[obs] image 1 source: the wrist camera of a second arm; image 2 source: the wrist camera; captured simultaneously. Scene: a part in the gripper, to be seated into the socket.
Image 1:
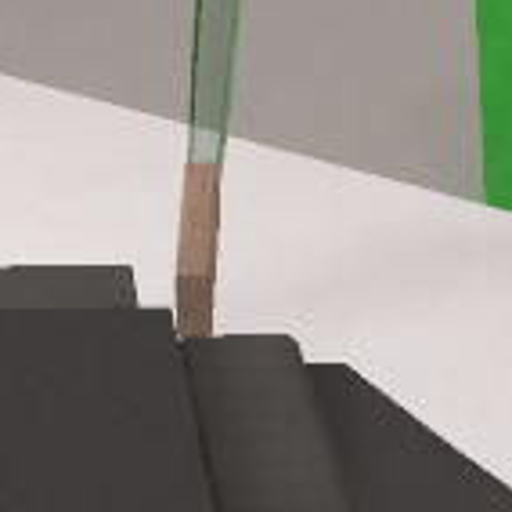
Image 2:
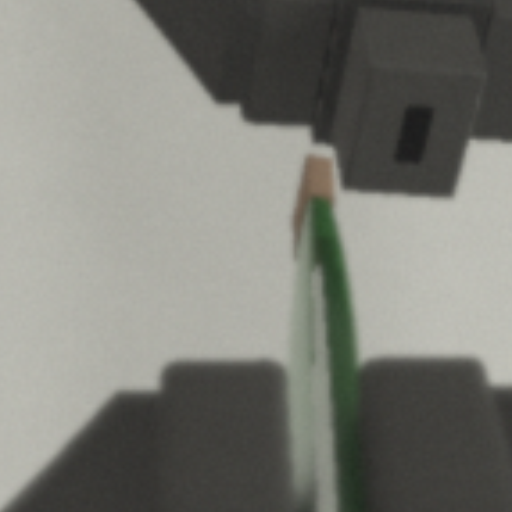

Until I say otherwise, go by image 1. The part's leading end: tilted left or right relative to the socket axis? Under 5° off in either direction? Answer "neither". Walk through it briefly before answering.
Leading end at (193, 307)
30 mm back along its center line: (215, 32)
If it were straight, that would be at (155, 143)
The difference has a component of 72.0 px right
At about 12.98 px/mm, that's 72.0 / 12.98 = 5.5 mm
Its rear end leans asin(5.5 / 30) = 11° that way, so its leading end points left
So: Left
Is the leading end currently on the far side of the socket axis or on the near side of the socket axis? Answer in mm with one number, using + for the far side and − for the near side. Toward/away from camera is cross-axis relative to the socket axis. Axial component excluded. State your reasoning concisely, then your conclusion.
Image 1: leading end at (193, 307), socket at (44, 367)
Image 2: leading end at (312, 187), socket at (413, 134)
Let g be the gap along the axis, d the offset away from image 1's camera, and s the offset to the right in image 1
s ≈ 9.8 mm
In image 1 it looks 3.2 mm out along the axis: 0.46 g - 0.89 d + 0.08 s = 3.2
In image 2 it looks 2.3 mm out along the axis: 0.59 g + 0.69 d - 0.42 s = 2.3
Solving: g = 8.8 mm, d = 1.8 mm
So: +1.8
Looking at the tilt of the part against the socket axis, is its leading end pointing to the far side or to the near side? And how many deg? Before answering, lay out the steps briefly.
Leading end at (193, 307)
30 mm back along its center line: (215, 32)
If it were straight, that would be at (155, 143)
The difference has a component of 109.1 px to the near side
At about 12.26 px/mm, that's 109.1 / 12.26 = 8.9 mm
Its rear end leans asin(8.9 / 30) = 17° that way, so its leading end points to the far side
So: Far side, 17°
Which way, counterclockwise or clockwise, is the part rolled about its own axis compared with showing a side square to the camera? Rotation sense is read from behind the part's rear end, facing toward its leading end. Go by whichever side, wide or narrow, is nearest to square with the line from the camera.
Clockwise
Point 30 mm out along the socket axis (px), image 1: (31, 184)
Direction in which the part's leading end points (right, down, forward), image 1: [-0.14, 0.68, -0.72]
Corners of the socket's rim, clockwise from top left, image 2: (406, 104), (435, 107), (421, 164), (392, 162)
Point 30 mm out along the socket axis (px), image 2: (469, 361)
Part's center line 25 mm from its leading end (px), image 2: (316, 289)
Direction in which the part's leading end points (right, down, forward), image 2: [0.05, -0.31, 0.95]
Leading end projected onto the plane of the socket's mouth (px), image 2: (302, 128)
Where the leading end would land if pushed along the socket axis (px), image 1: (207, 369)
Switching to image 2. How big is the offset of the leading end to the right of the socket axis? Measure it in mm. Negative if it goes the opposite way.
-9.5
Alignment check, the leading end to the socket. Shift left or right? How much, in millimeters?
Right, 9.5 mm
